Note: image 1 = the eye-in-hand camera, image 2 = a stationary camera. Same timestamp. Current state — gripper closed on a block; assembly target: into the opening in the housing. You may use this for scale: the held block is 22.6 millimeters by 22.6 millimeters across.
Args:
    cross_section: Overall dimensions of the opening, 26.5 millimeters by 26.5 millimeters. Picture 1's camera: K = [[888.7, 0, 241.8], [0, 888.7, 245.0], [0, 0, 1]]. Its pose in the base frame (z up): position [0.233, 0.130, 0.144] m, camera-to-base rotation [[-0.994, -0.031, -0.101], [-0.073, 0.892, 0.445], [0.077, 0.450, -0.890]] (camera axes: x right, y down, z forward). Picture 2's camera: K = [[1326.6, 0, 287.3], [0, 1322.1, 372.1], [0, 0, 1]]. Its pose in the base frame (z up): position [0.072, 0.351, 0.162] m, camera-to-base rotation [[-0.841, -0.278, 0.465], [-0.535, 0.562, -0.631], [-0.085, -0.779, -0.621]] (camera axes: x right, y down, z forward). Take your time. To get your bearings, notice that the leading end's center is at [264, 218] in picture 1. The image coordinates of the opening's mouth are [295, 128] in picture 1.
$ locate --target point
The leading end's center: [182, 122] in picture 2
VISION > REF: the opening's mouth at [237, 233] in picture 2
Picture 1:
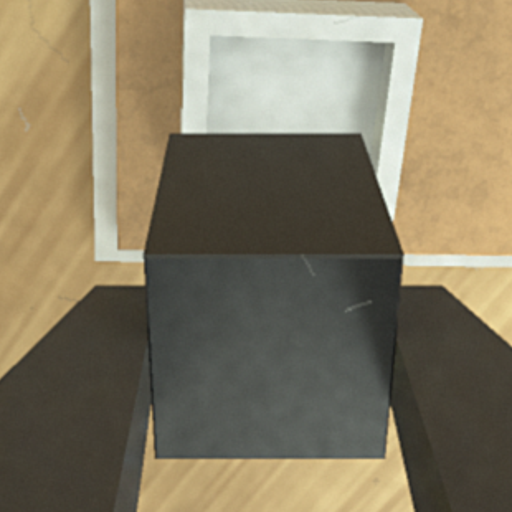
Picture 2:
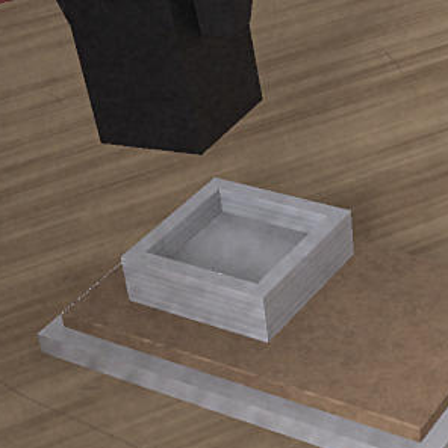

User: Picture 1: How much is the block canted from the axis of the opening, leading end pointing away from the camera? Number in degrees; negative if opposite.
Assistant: 1.4

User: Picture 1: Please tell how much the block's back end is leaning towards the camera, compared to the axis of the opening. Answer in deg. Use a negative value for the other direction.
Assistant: 1.4

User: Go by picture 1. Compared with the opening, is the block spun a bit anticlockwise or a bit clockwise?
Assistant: anticlockwise

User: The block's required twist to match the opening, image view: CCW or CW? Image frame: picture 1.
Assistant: CW

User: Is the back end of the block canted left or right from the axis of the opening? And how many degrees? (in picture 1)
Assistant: Left, 4.2°

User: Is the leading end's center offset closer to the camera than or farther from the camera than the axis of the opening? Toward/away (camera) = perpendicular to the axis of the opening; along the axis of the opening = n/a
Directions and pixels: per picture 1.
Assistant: Farther

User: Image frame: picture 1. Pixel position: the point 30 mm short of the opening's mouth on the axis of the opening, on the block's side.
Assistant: [328, 212]

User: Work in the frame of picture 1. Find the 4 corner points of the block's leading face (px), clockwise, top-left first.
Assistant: [169, 132], [360, 132], [350, 298], [176, 298]

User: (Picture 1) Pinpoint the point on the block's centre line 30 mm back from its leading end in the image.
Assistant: [271, 353]

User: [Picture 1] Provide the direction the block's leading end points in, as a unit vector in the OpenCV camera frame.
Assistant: [0.00, -0.45, 0.89]

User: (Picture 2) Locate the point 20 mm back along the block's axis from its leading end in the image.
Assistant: [160, 22]

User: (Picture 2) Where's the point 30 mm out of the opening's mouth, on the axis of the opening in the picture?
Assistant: [219, 98]

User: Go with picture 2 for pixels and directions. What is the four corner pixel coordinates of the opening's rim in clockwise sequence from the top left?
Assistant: [145, 252], [219, 188], [327, 215], [257, 283]

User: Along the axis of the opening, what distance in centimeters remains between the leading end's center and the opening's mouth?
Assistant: 2.5 cm

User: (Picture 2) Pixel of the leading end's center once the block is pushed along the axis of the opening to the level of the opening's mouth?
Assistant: [199, 233]

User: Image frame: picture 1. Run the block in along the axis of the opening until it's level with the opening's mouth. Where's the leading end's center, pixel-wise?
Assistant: [247, 147]
